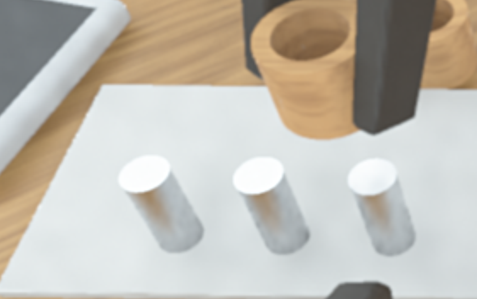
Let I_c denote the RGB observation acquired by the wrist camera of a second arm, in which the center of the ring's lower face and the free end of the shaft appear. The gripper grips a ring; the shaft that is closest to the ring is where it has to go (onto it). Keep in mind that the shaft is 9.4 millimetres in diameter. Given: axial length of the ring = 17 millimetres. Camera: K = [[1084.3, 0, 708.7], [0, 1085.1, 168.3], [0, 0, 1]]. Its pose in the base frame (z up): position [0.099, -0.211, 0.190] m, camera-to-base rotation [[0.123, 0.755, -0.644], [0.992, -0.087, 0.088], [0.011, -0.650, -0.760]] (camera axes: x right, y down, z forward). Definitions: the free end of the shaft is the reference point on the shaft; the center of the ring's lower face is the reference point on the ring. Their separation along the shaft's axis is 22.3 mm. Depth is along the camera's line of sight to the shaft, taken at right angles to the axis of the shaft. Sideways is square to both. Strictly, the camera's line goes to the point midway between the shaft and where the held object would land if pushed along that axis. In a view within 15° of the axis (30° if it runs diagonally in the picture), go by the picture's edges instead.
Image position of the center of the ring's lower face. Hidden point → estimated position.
(334, 101)
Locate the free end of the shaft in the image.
(372, 176)
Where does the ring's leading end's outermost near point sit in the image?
(346, 137)
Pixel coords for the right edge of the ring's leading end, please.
(386, 85)
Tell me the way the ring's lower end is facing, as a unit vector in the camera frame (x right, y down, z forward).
[-0.02, 0.65, 0.76]
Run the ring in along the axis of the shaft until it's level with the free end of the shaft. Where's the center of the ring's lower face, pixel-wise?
(362, 179)
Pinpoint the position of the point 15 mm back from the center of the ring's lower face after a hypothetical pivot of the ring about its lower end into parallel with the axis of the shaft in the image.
(312, 41)
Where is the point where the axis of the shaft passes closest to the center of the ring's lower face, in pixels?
(345, 98)
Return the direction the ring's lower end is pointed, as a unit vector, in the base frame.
[0.00, -0.01, -1.00]
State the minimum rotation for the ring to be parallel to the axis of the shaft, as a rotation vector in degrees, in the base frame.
[0, 0, 0]
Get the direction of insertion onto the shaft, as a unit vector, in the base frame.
[0.00, 0.00, -1.00]
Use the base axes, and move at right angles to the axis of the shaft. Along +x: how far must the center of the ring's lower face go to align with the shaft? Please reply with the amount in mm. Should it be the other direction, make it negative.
0
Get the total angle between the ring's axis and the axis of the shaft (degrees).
0°
